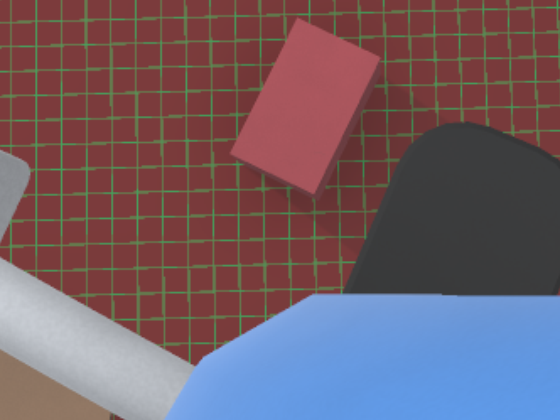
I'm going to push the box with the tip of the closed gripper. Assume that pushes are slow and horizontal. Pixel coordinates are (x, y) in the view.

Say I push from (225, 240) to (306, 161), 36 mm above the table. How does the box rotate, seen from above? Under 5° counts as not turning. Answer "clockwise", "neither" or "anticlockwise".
anticlockwise
